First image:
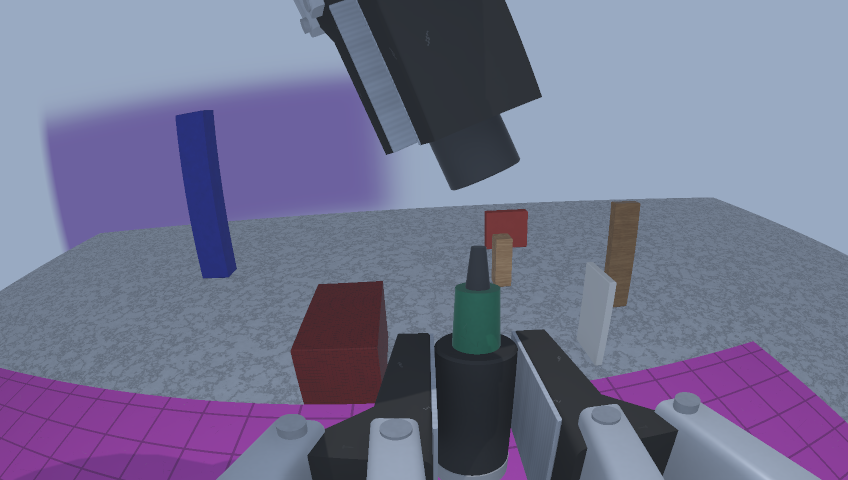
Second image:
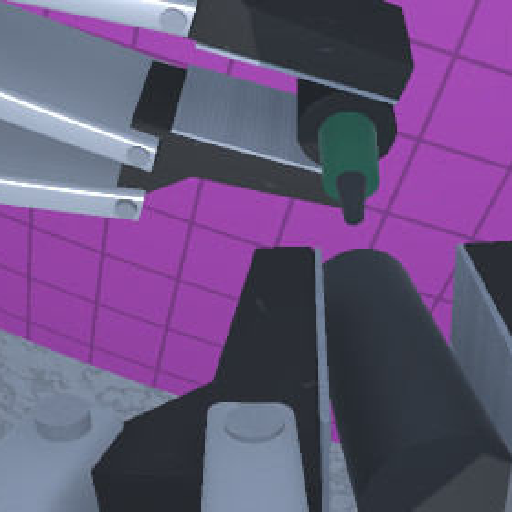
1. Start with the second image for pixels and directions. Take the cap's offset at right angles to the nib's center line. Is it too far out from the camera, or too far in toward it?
Too far out from the camera, 2 mm.

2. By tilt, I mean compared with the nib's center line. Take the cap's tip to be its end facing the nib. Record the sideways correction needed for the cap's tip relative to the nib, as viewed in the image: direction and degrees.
Right, 8°

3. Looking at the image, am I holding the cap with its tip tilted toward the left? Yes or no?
Yes

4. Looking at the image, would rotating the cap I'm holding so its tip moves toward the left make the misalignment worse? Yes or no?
Yes

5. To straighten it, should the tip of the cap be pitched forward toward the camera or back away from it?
The tip should be pitched forward toward the camera.

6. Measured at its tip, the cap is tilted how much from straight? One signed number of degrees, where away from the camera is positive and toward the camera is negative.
+23°

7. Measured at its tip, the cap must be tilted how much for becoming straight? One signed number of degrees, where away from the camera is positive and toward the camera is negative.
-23°
